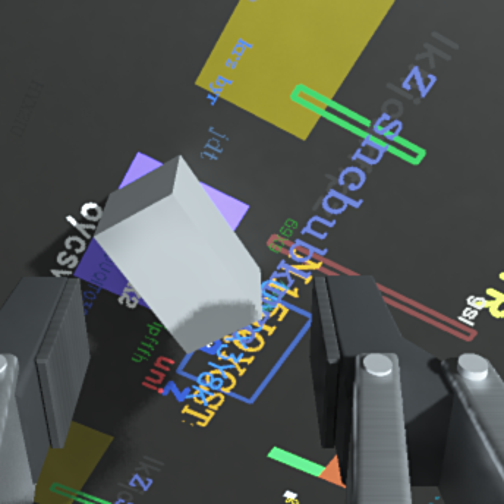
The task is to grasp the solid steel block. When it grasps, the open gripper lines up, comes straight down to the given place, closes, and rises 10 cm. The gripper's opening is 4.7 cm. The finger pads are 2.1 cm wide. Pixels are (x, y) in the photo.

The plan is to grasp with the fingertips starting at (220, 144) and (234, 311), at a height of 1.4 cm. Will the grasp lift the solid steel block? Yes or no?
No
